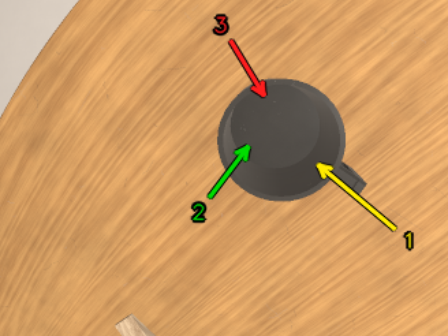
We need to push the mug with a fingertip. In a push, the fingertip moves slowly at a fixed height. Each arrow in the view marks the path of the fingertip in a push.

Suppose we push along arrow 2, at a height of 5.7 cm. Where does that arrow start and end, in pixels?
From (210, 196) to (247, 147)

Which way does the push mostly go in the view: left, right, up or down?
up

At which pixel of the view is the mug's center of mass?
(284, 135)

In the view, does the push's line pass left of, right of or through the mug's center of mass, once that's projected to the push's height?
Left of it

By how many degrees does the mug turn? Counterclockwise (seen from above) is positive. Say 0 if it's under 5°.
-18
